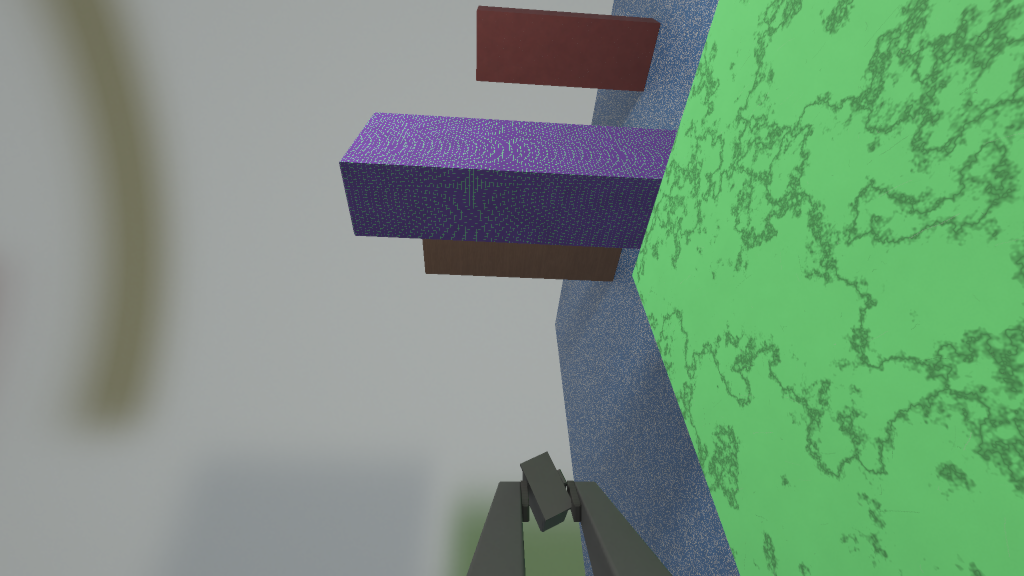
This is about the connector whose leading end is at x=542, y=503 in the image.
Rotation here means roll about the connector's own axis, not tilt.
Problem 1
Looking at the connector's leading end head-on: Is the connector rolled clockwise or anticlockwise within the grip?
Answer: Clockwise

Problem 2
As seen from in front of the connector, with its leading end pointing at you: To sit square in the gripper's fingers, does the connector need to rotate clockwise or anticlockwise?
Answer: Anticlockwise

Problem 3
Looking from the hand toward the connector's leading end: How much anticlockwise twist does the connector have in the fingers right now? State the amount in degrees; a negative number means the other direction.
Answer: 24

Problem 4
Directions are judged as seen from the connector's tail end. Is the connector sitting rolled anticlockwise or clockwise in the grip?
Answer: Anticlockwise

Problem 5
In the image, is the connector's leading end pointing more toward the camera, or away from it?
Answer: Away
